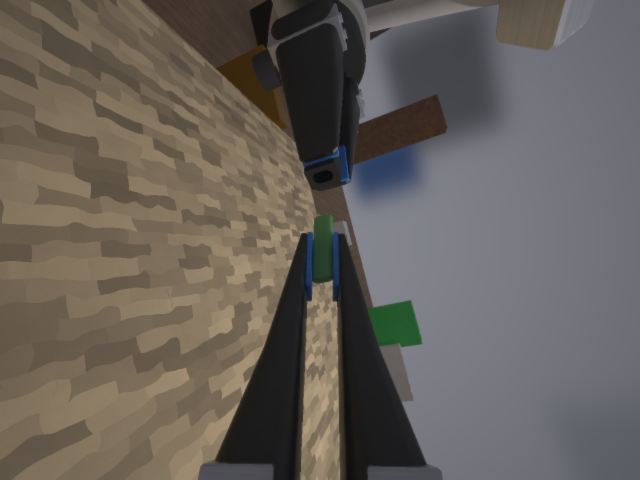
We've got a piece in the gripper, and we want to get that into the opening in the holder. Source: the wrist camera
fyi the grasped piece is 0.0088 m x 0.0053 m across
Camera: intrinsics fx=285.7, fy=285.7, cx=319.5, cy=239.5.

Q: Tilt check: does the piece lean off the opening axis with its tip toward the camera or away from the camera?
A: Toward
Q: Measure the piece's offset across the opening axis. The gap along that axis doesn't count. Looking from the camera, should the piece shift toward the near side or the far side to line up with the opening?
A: Near side
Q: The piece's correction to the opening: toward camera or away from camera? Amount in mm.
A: Toward camera, 14 mm.
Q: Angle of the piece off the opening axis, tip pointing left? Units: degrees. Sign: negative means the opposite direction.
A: 1
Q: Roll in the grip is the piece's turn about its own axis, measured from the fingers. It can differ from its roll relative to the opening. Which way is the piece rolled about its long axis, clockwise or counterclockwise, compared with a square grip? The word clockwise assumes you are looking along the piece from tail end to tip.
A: Counterclockwise
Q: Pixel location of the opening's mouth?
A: x=322, y=177
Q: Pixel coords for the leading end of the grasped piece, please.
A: x=323, y=218
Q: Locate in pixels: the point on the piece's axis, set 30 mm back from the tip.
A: x=322, y=278
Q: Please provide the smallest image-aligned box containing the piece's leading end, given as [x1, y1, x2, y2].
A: [315, 214, 331, 221]
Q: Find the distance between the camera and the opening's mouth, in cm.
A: 13.0 cm
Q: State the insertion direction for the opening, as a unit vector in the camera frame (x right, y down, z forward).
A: [0.03, -0.75, 0.67]
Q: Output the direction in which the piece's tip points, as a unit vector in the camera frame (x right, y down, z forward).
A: [0.02, -0.84, 0.54]
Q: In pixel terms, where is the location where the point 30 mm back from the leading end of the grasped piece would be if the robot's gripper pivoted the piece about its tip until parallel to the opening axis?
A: x=321, y=272
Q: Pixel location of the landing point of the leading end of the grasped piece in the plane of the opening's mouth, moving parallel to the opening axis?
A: x=323, y=201
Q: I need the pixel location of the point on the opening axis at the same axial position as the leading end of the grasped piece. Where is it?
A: x=322, y=193
